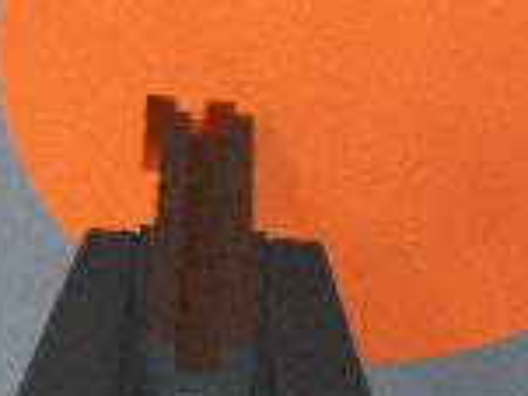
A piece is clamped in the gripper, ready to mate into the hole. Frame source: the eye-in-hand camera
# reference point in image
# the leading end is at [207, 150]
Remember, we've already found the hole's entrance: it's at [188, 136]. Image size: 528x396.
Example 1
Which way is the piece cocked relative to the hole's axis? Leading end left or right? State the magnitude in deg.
left, 1 deg
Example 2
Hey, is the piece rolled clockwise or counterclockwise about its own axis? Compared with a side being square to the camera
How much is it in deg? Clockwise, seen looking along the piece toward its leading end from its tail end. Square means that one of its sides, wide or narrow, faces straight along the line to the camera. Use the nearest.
0 deg
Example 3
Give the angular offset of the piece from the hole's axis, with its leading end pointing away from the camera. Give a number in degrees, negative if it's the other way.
-1
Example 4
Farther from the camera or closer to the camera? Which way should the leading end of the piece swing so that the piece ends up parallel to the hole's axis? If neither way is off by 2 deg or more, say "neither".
neither
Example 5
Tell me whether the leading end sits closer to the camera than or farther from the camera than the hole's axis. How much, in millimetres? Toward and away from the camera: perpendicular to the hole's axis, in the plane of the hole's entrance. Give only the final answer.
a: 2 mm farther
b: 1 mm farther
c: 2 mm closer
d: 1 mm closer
c
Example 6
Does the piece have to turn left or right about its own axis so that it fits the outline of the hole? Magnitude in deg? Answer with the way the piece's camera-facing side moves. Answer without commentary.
right, 2 deg
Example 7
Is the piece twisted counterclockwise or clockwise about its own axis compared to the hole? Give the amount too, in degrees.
counterclockwise, 2 deg
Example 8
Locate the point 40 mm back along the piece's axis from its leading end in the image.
[196, 385]
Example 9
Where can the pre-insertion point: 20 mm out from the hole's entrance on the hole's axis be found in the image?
[176, 232]
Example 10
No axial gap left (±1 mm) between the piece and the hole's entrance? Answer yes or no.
no
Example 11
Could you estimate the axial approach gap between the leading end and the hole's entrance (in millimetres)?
6 mm
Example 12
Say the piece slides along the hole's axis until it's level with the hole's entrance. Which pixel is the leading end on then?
[210, 121]
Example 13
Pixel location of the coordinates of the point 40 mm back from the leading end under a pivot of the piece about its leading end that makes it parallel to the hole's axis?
[185, 379]
